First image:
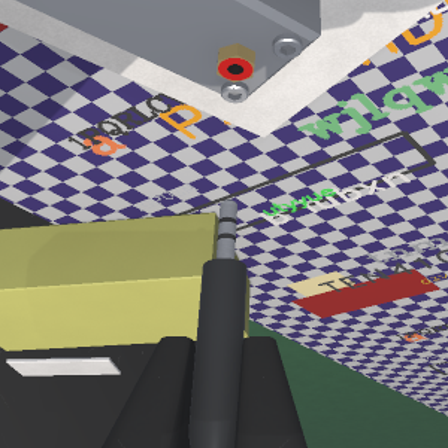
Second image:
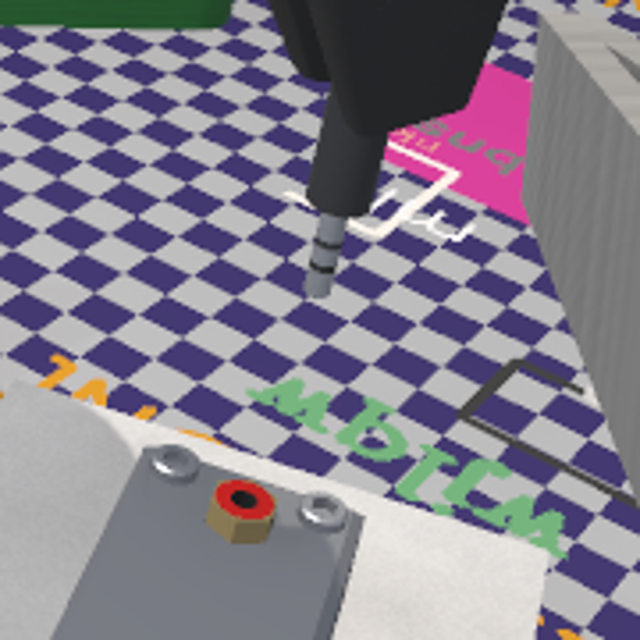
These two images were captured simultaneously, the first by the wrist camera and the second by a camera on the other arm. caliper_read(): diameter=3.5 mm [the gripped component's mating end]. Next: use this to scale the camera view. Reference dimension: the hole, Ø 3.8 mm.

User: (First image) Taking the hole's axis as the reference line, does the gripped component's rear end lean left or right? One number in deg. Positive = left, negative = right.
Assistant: 0
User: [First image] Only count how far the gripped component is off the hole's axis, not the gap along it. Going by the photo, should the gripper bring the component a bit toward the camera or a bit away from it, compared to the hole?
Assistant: A bit toward the camera, 3 mm.
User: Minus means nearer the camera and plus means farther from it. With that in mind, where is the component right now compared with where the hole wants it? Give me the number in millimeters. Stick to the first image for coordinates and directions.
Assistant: +3 mm
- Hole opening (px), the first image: (235,69)
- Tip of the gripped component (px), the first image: (229,202)
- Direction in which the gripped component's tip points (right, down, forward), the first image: [0.00, -0.78, 0.63]
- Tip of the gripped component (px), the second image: (316,293)
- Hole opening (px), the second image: (244,499)
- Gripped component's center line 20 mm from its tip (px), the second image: (348,159)
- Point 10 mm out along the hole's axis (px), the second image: (258,439)
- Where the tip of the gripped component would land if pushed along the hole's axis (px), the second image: (267,497)
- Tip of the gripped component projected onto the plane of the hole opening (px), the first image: (236,79)
